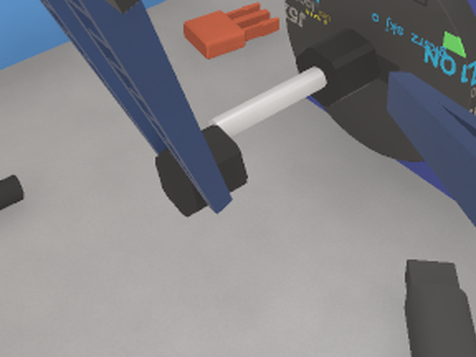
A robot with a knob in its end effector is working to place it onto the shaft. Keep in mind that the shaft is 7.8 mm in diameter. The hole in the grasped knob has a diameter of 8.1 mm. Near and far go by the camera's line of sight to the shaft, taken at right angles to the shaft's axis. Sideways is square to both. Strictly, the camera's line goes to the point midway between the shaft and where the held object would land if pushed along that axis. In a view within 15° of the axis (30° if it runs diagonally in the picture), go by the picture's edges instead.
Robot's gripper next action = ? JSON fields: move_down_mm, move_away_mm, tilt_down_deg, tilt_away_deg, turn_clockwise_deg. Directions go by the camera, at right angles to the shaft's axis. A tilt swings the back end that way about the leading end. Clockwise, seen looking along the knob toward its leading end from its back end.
{"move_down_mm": -8.3, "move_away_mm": 1.6, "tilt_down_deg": 0, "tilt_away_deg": 0, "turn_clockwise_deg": 0}
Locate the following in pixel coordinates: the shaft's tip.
(211, 133)
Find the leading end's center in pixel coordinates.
(225, 156)
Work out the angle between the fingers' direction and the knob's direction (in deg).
67.7
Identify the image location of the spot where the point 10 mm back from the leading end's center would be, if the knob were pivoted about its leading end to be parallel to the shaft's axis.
(199, 170)
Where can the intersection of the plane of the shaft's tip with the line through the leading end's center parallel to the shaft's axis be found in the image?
(225, 156)
